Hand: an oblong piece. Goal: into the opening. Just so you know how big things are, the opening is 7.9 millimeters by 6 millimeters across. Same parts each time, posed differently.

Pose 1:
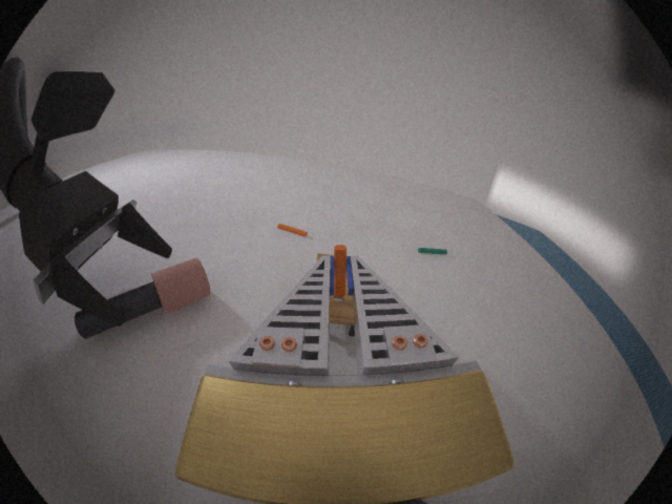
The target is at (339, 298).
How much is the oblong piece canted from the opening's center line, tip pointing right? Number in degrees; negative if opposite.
9
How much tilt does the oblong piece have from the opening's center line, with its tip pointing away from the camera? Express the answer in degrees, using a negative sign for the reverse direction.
5
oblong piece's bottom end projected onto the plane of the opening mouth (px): (339, 298)
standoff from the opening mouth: 3.8 mm

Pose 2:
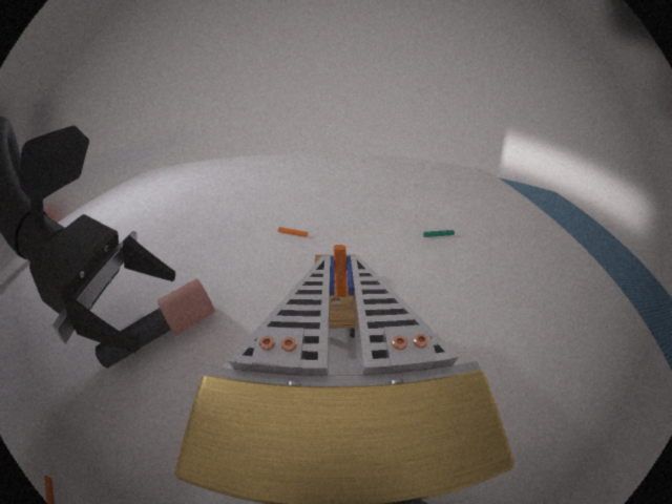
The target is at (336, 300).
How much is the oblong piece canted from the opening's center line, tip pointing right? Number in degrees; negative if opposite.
3
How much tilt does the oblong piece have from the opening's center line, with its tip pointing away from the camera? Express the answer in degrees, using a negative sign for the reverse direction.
-1
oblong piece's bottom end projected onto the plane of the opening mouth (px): (341, 299)
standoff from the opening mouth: 4.8 mm

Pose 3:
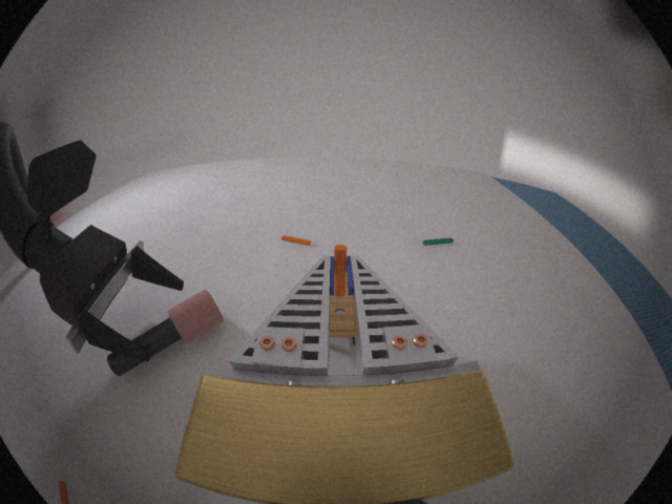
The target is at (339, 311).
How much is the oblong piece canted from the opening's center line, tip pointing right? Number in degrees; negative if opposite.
0
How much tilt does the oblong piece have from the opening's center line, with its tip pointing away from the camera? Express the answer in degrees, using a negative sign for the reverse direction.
0
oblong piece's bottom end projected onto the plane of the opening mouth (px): (339, 311)
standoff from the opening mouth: 17.0 mm

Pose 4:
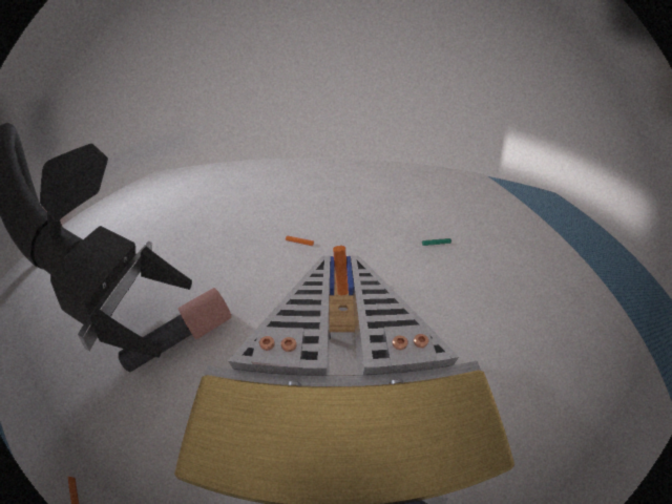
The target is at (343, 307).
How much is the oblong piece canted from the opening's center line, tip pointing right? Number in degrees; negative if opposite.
4
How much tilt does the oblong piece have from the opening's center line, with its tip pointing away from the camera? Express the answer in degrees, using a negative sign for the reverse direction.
4
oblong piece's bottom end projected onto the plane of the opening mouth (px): (342, 314)
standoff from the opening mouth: 22.6 mm

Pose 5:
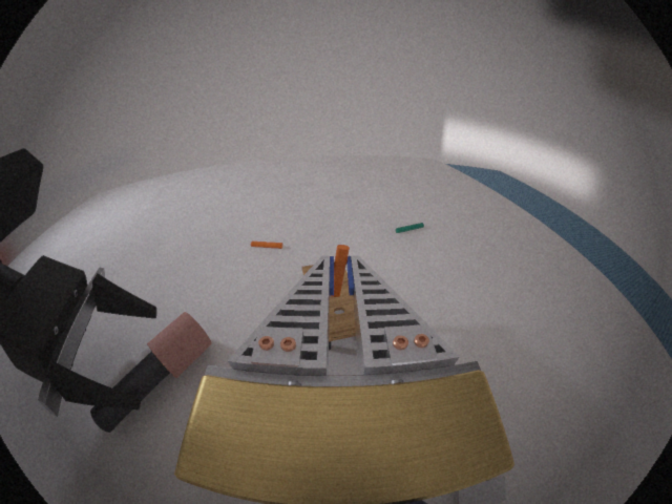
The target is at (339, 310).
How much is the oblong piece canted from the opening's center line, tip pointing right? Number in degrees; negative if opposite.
-8
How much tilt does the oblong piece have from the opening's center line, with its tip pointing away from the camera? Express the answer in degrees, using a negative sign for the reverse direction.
-2
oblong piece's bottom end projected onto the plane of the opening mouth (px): (334, 304)
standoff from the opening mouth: 9.3 mm
